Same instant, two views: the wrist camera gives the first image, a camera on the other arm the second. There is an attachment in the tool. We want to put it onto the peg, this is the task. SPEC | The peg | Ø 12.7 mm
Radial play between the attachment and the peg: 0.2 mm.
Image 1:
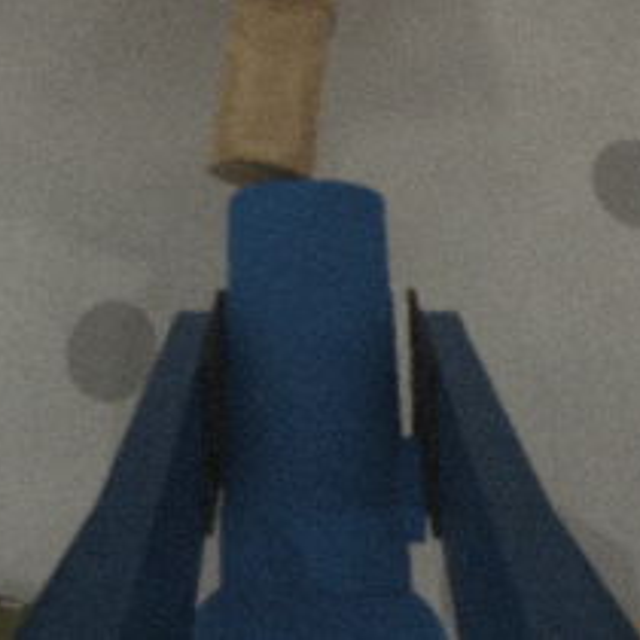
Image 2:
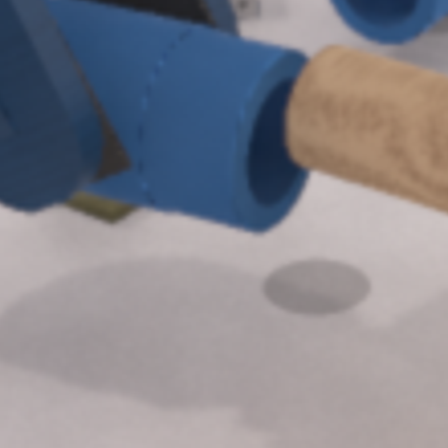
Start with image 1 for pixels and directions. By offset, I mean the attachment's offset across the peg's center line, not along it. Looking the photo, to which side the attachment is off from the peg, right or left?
Right

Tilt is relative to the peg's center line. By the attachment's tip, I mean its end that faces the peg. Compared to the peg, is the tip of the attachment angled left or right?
Left.

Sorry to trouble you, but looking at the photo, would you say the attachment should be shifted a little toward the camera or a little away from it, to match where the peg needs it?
toward

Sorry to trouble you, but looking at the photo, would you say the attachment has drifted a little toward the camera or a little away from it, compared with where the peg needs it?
away
